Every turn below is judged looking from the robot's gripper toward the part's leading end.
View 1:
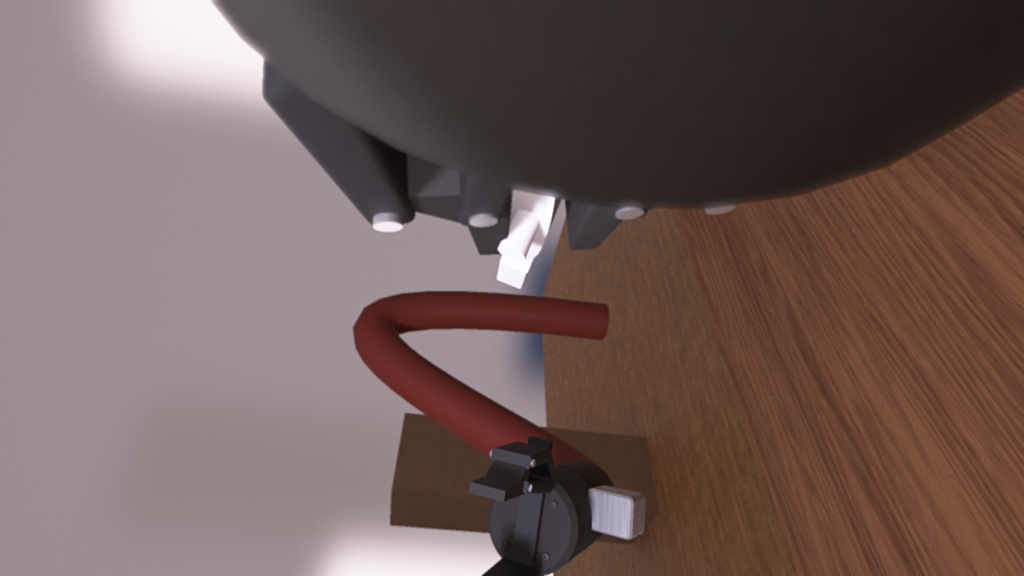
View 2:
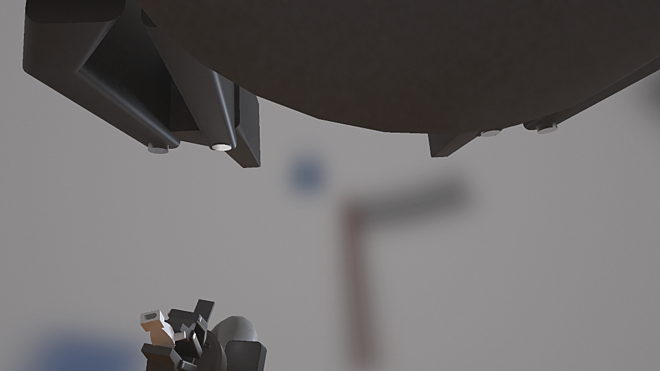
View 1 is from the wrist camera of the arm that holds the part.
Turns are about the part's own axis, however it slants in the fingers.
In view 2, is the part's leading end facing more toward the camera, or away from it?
toward

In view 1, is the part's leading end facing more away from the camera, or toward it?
away

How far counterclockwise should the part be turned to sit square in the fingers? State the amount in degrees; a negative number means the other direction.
26
